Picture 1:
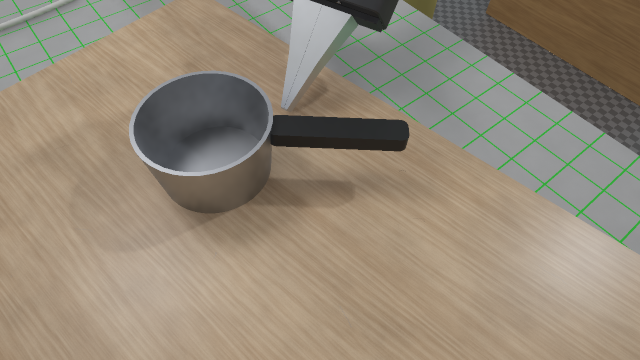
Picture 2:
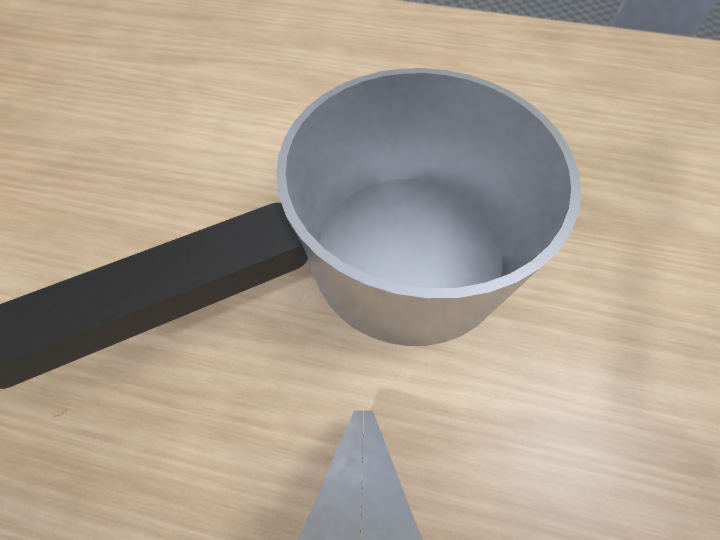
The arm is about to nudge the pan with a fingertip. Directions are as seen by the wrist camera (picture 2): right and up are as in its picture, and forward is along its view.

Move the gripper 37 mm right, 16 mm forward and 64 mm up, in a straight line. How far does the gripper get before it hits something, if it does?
About 36 mm

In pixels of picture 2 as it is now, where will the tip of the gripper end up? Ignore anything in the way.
[447, 260]

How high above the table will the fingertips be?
27 mm

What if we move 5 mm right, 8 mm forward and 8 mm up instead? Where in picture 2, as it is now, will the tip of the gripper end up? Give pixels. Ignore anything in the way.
[375, 395]

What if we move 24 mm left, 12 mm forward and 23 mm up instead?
[307, 355]

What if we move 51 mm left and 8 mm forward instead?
[239, 414]

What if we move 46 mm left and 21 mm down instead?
[248, 475]

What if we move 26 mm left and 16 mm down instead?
[297, 460]

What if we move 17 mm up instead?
[363, 378]
